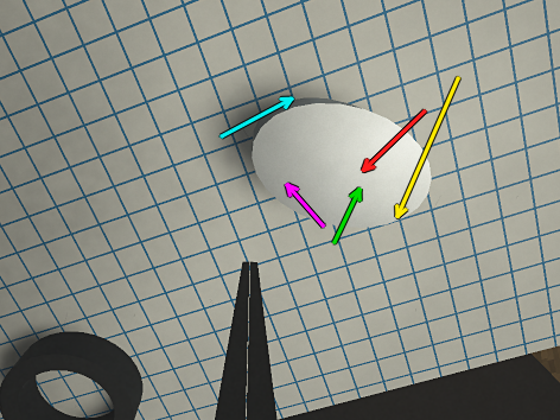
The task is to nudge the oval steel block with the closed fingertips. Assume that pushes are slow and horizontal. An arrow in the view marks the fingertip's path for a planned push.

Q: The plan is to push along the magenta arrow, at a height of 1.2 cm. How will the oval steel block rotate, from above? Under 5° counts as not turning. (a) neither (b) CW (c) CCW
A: b
